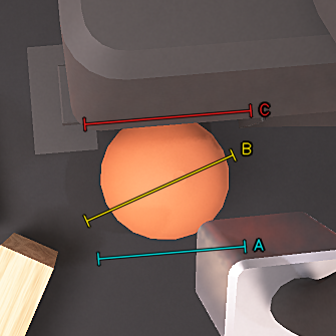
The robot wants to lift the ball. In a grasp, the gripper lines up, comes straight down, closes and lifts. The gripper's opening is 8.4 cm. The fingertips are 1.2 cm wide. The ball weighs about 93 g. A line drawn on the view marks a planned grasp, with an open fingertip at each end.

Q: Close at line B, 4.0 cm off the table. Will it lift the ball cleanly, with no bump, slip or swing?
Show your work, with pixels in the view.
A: Open fingertips: (86, 221) and (233, 155)
Way in: clear.
The fingers overlap it by 2.7 cm from their tips.
Width at the pads: 6.4 cm
Once gripped, the pads press on it about 10° from head-on.
Weight: about 93 g
Center of mass: (162, 176), 0.4 cm horizontally from the middle of where it's gripped
The pads can hold that.
Answer: Yes
